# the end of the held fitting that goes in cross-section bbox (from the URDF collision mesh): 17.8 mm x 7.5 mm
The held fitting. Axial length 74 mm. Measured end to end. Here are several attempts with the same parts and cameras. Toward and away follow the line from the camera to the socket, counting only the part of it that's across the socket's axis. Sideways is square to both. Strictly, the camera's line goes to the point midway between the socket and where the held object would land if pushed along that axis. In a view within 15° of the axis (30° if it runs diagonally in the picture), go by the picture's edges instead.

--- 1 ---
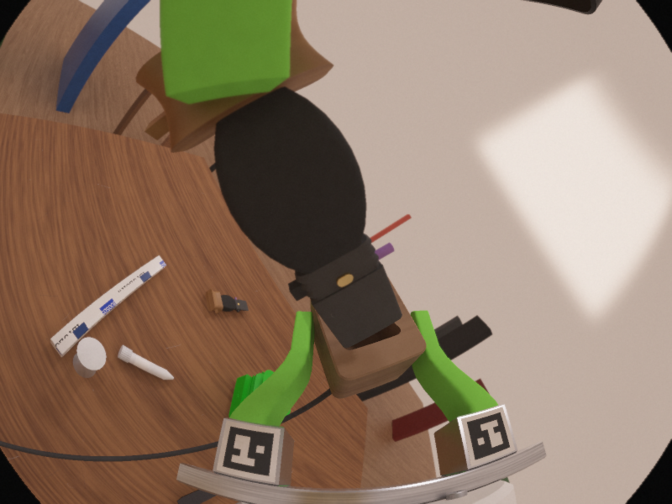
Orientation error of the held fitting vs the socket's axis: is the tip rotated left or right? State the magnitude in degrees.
right, 30 deg
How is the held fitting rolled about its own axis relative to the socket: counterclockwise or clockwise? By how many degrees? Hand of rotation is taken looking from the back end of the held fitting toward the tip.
0 deg
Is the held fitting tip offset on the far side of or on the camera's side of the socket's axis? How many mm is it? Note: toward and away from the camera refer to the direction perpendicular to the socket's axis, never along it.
camera's side, 5.1 mm
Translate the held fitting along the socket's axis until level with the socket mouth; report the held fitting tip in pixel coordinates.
(362, 342)
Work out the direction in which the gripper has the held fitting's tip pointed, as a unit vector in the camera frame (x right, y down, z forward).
[0.41, 0.78, 0.47]

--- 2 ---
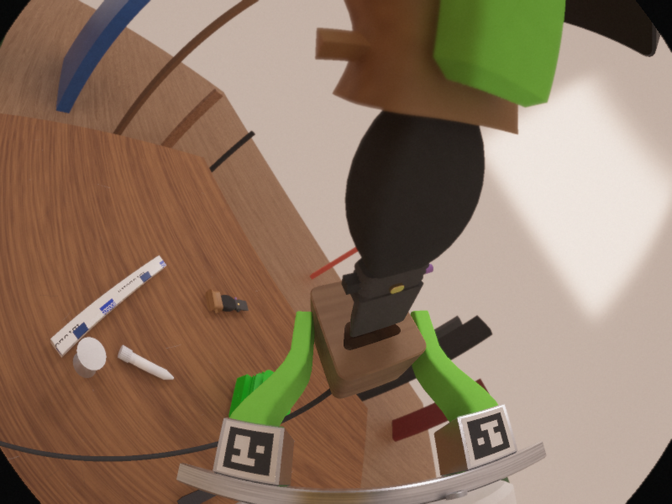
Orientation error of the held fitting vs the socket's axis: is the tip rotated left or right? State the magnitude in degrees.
0 deg
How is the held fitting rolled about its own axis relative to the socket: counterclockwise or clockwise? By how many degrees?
0 deg
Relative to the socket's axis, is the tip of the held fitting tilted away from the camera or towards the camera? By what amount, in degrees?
0 deg
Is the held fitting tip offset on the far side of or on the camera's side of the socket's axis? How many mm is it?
0.0 mm
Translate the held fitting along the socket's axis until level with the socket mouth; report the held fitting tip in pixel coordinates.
(369, 329)
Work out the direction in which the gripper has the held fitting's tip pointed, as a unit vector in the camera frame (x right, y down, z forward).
[-0.06, 0.73, 0.68]

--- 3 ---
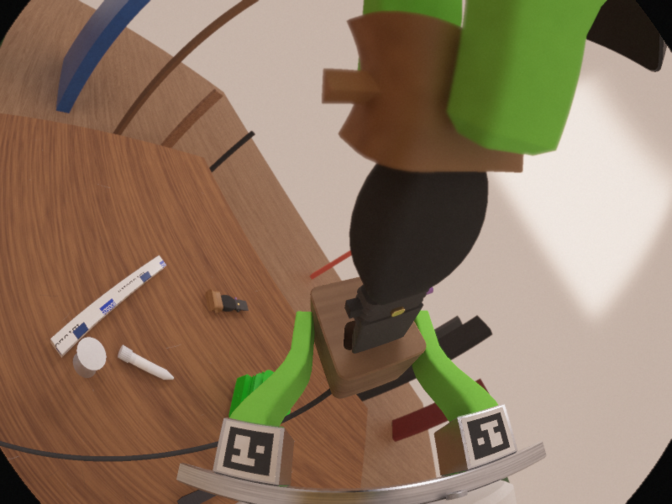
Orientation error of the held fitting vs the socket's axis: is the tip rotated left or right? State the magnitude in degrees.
0 deg
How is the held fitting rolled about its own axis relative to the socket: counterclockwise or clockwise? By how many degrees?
0 deg
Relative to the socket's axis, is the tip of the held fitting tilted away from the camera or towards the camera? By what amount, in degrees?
0 deg
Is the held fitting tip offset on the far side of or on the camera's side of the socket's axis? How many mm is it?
camera's side, 2.3 mm
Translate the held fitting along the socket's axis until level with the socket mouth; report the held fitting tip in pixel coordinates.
(373, 338)
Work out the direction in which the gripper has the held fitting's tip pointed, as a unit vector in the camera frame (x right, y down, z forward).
[-0.06, 0.73, 0.68]

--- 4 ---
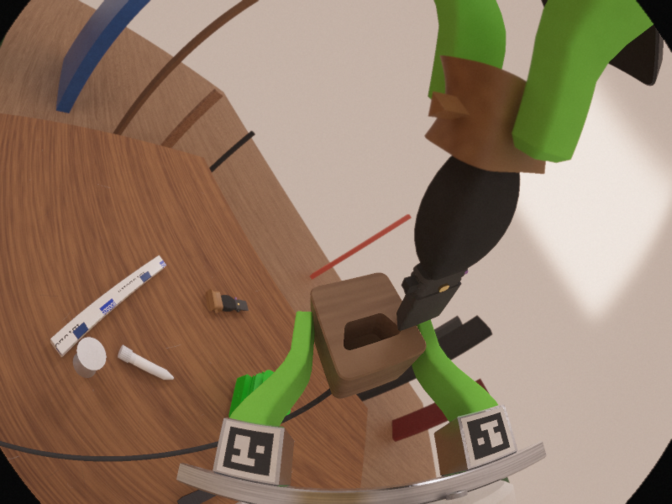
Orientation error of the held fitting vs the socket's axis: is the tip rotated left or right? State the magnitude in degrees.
0 deg
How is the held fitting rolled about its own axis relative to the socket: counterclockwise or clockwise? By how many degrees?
0 deg
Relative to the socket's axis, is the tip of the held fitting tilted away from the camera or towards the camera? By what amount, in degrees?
0 deg
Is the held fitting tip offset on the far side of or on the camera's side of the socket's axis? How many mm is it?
far side, 13.3 mm
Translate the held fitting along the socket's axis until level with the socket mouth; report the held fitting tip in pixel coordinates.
(415, 315)
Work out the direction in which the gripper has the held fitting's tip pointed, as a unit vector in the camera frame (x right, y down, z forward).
[-0.06, 0.73, 0.68]

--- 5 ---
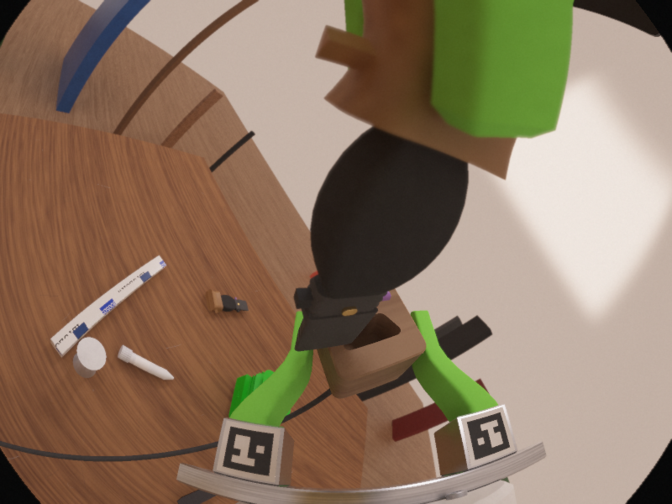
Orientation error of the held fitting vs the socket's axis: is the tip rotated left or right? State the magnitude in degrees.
left, 13 deg
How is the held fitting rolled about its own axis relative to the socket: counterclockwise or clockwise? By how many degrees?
clockwise, 1 deg
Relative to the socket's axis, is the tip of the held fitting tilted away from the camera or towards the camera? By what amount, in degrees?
towards, 5 deg
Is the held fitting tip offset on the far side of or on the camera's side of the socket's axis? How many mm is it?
camera's side, 8.5 mm
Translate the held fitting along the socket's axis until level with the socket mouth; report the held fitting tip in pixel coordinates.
(321, 343)
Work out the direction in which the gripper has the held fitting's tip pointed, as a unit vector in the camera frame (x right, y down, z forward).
[-0.29, 0.72, 0.63]

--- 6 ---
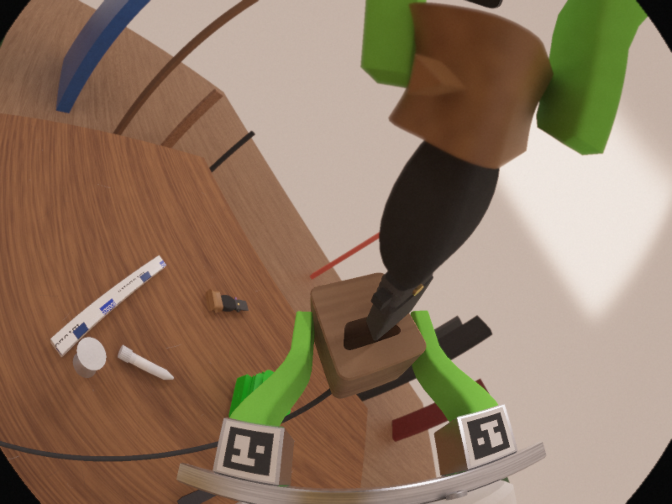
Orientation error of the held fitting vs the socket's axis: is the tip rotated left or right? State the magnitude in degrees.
left, 3 deg
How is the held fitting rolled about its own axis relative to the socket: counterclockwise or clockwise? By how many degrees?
counterclockwise, 20 deg
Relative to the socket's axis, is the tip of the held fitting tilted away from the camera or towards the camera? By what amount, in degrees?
away, 2 deg
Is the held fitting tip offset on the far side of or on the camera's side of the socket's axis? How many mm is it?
far side, 3.9 mm
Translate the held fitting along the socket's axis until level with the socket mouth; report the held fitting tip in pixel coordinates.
(383, 324)
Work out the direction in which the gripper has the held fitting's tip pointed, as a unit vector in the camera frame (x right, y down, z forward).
[-0.08, 0.69, 0.72]

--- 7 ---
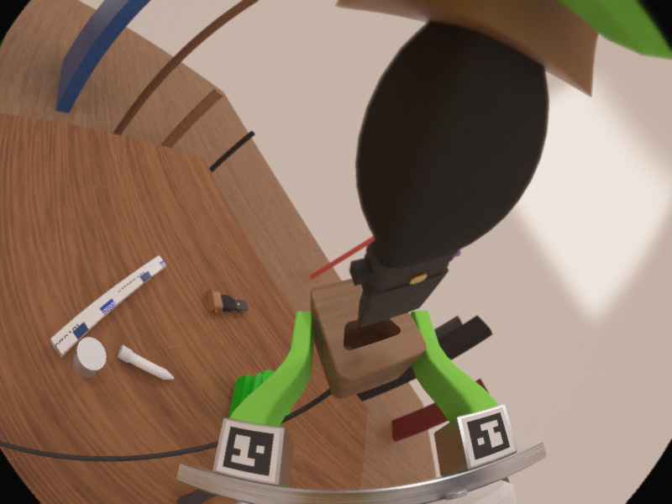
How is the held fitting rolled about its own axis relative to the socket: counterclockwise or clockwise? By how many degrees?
clockwise, 1 deg
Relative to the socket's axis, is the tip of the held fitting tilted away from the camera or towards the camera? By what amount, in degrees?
away, 9 deg
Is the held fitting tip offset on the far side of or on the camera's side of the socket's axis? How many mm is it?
camera's side, 1.8 mm
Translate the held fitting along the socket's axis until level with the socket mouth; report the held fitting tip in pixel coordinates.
(372, 336)
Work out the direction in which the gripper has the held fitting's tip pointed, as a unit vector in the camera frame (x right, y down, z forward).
[-0.04, 0.61, 0.79]

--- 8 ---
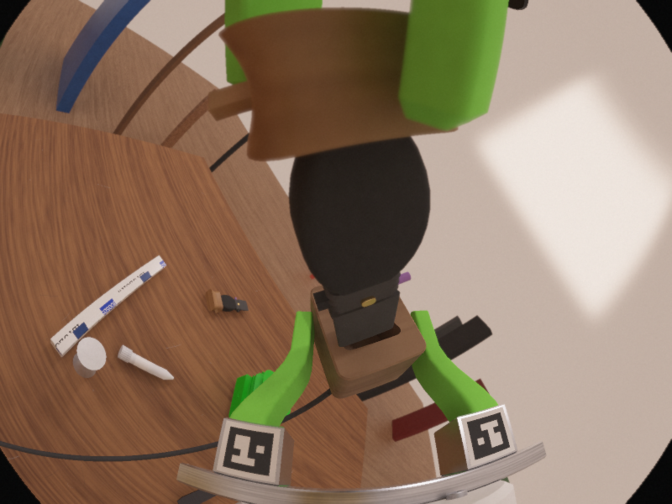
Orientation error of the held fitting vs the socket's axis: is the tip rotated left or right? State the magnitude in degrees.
right, 9 deg
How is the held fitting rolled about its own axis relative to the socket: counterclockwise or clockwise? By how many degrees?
0 deg
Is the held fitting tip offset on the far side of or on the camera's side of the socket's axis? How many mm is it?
camera's side, 2.2 mm
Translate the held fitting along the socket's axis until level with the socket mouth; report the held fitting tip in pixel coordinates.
(361, 333)
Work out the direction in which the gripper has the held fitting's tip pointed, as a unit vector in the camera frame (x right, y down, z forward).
[0.10, 0.73, 0.68]
